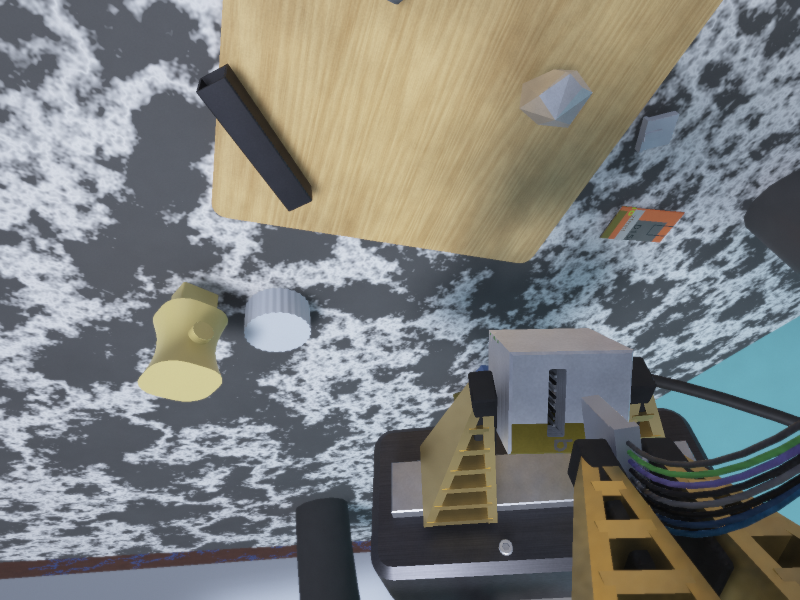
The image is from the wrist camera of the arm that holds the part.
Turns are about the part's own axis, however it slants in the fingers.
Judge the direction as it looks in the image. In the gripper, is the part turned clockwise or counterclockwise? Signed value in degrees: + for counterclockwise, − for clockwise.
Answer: 9
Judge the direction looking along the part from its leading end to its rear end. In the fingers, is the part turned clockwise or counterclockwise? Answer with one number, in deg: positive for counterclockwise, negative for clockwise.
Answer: -9
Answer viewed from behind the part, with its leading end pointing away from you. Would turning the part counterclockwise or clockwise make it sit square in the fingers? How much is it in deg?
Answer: clockwise, 9 deg
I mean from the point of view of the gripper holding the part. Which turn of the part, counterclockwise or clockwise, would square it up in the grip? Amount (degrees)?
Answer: clockwise, 9 deg
